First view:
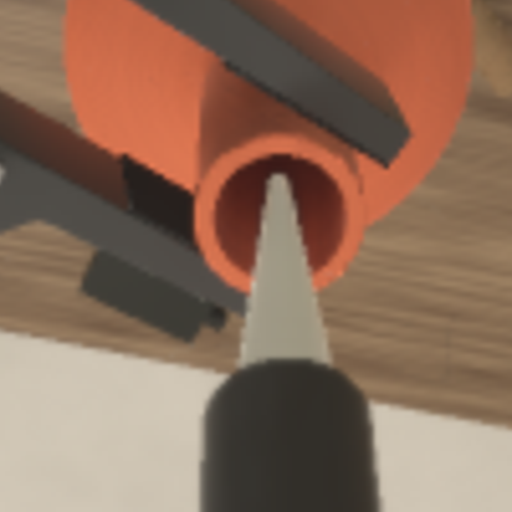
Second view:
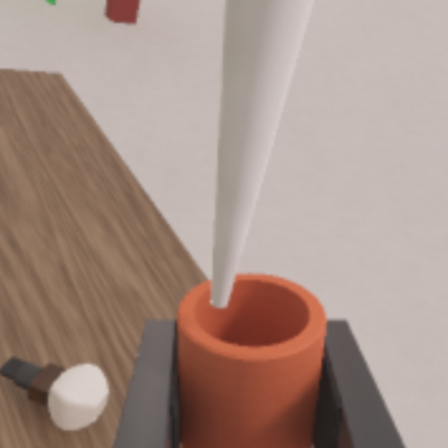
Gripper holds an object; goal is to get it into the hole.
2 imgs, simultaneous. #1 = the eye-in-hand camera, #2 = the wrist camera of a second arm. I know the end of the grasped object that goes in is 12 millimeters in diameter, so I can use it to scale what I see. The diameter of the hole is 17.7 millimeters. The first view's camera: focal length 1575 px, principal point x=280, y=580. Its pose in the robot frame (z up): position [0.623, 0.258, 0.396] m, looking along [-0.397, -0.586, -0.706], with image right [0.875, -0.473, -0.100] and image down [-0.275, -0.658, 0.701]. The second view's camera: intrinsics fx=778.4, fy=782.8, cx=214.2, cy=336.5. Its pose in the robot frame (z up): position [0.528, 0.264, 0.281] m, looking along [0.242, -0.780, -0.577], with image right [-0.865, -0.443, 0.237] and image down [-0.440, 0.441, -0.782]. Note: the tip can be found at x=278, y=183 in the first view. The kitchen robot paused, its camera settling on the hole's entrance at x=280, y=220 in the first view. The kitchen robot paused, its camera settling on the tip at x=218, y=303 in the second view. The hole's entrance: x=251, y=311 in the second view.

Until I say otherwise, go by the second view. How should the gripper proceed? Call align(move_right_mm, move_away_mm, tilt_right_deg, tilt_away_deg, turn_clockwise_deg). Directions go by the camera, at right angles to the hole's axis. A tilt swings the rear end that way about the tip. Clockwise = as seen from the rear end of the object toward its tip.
align(4.9, 4.1, -7, -5, 0)
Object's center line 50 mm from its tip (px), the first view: x=286, y=420
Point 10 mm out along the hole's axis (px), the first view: x=282, y=249
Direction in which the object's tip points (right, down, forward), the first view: [-0.02, -0.68, 0.74]
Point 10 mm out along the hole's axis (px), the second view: x=254, y=254
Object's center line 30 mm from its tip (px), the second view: x=252, y=94
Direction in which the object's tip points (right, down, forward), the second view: [-0.14, 0.84, 0.53]
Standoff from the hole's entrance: 4.1 mm
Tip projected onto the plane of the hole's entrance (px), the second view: x=218, y=326
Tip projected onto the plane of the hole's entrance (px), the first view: x=277, y=172
